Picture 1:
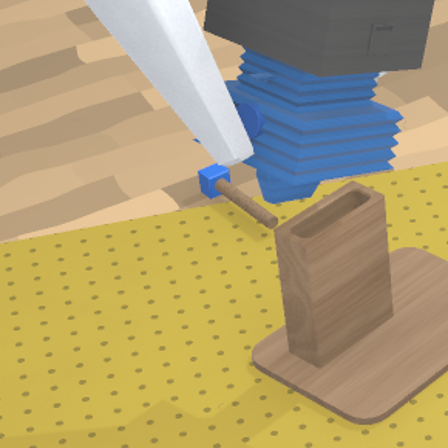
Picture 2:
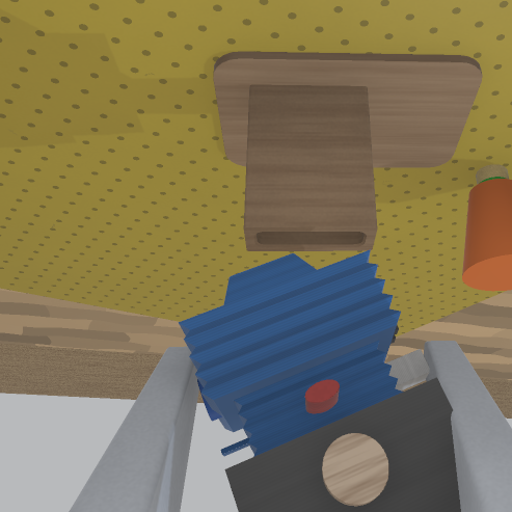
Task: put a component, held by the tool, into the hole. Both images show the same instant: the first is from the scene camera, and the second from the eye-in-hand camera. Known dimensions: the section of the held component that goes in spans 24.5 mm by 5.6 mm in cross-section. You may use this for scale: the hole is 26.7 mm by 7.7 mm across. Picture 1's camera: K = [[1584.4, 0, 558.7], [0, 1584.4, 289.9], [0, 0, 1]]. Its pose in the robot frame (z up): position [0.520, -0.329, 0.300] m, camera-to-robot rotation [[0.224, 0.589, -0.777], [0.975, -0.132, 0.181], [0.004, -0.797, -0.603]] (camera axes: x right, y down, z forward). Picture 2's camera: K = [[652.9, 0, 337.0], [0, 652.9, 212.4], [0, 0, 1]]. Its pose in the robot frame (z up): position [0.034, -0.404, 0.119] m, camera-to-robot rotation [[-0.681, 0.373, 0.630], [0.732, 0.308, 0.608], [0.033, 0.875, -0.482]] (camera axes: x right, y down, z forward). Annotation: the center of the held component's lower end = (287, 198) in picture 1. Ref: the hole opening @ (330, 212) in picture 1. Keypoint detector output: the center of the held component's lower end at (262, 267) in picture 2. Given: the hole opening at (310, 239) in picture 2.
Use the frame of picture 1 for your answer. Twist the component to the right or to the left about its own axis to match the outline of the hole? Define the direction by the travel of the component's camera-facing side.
left

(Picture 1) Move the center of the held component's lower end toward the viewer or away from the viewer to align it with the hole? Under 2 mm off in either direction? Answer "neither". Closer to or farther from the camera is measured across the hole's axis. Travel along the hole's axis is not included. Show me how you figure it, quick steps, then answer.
Picture 1: tip at (287, 198), hole at (330, 212)
Picture 2: tip at (262, 267), hole at (310, 239)
Let g be the gap along the axis, d the offset away from picture 1's camera, and s the offset to the right in picture 1
s ≈ -11.2 mm
In picture 1 it looks 5.0 mm out along the axis: 0.83 g + 0.56 d + 0.01 s = 5.0
In picture 2 it looks 6.5 mm out along the axis: 0.89 g - 0.32 d + 0.31 s = 6.5
Solving: g = 9.5 mm, d = -4.9 mm
=> away

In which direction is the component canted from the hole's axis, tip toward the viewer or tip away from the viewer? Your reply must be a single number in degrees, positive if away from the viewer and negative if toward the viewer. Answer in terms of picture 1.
-15

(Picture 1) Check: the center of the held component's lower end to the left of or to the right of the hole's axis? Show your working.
Tip at (287, 198), hole at (330, 212)
Gap along the axis ≈ 9.3 mm
Pushed straight in, it lands at (291, 226)
Its miss has a component of 40.2 px to the left
Scale that way ≈ 3.59 px/mm
Offset = 40.2 / 3.59 = 11.2 mm
=> left
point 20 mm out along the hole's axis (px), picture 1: (324, 152)
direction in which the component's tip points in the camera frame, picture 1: [-0.22, 0.92, 0.33]
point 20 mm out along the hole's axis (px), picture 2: (311, 315)
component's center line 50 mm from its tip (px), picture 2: (346, 476)
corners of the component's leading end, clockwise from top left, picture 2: (228, 276), (294, 252), (294, 258), (230, 282)
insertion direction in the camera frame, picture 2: [-0.03, -0.88, 0.48]
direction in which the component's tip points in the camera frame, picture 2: [-0.39, -0.81, 0.43]
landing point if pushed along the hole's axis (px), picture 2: (263, 232)
